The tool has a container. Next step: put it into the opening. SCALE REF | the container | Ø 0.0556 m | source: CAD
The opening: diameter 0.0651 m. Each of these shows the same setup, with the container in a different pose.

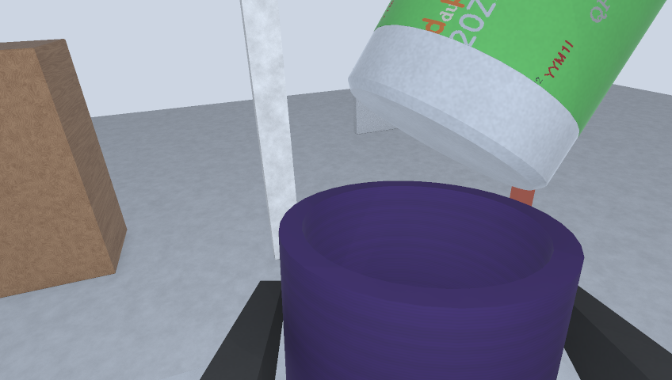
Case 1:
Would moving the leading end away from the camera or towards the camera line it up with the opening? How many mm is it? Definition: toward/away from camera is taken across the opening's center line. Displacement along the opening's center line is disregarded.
towards, 2 mm

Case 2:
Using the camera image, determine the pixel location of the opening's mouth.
(420, 222)

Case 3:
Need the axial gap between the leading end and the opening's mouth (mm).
23 mm

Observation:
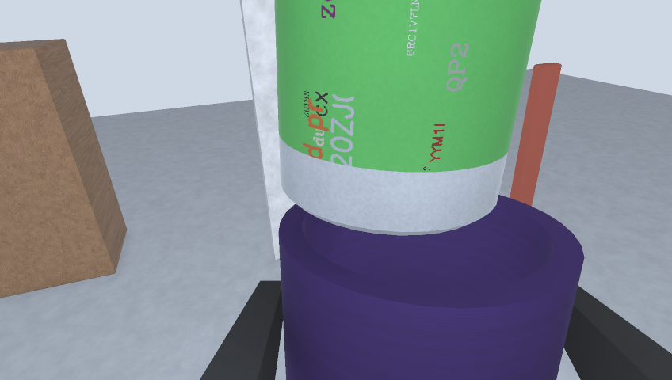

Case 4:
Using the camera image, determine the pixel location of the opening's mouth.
(420, 222)

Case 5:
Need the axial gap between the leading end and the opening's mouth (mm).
11 mm

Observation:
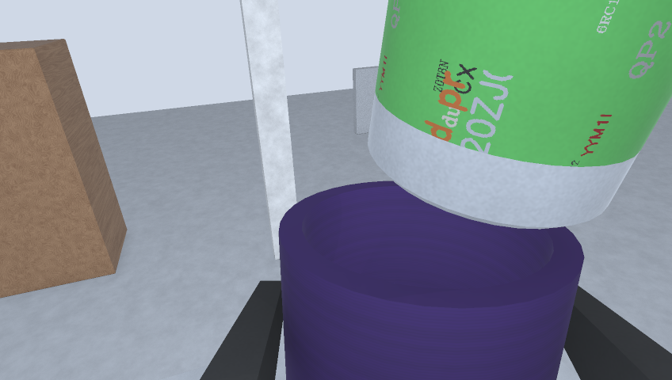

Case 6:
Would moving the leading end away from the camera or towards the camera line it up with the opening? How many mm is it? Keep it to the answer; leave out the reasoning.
away, 2 mm

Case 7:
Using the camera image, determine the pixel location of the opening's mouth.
(420, 222)

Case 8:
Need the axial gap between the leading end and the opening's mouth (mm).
19 mm

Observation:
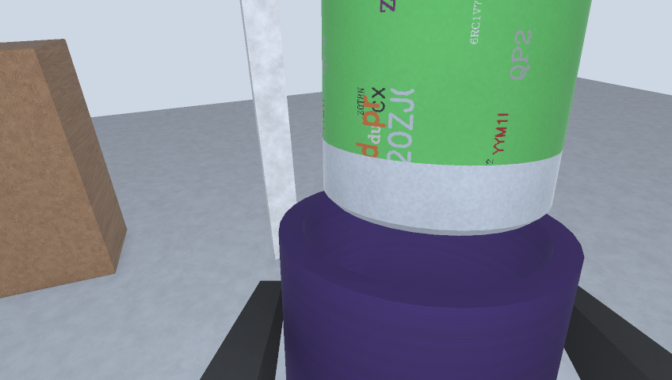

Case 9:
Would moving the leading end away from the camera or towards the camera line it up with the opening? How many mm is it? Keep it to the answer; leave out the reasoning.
away, 3 mm

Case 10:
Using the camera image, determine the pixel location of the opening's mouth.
(420, 222)

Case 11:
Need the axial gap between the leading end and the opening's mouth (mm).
10 mm
